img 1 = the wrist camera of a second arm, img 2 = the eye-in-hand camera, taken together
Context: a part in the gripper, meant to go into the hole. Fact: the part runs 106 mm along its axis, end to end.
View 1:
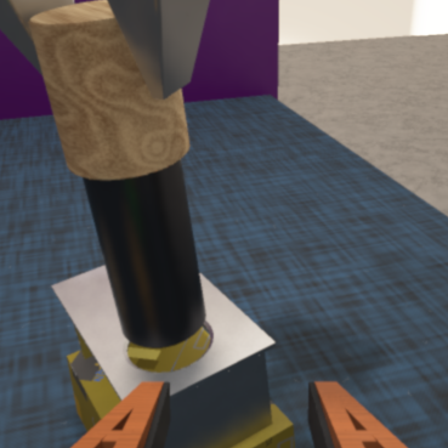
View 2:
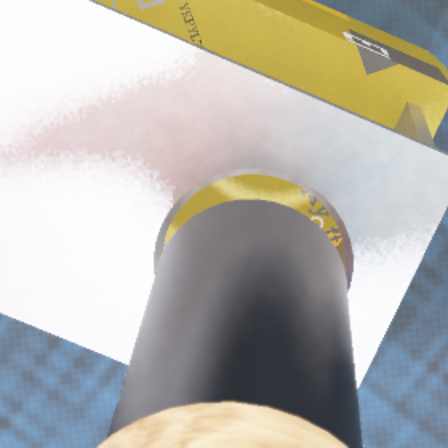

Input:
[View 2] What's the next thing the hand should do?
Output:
It's lined up and straight, so guide it straight in.
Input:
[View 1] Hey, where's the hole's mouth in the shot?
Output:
(168, 340)
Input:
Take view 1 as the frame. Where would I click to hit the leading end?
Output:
(164, 323)
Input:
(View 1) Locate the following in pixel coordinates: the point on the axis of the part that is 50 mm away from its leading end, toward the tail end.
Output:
(138, 198)
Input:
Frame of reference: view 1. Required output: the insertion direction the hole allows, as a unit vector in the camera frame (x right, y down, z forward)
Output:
[0.10, 0.86, 0.50]
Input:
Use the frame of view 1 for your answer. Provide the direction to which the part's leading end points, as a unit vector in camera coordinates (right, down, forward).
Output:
[0.10, 0.86, 0.50]
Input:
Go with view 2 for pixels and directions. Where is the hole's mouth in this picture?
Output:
(253, 264)
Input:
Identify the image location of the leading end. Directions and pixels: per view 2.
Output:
(251, 285)
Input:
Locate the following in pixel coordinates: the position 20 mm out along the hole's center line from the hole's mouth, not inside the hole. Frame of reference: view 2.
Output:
(247, 321)
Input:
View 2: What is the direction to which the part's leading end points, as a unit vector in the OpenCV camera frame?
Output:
[0.01, -0.17, 0.99]
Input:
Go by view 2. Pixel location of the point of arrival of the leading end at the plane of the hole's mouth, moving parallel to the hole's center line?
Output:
(253, 264)
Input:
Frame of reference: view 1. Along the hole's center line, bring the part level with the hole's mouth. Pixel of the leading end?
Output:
(168, 340)
